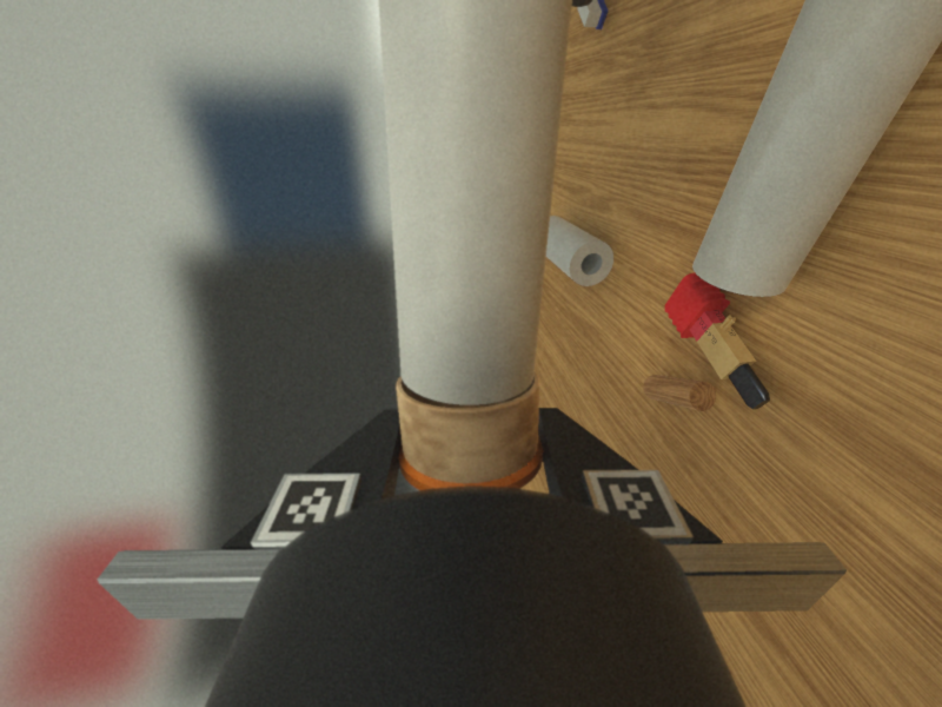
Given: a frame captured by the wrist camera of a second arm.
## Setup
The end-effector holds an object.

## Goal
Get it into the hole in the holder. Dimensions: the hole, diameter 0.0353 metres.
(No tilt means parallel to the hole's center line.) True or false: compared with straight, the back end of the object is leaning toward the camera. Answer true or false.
true

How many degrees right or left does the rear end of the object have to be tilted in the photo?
3° left.

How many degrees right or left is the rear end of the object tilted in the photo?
3° right.
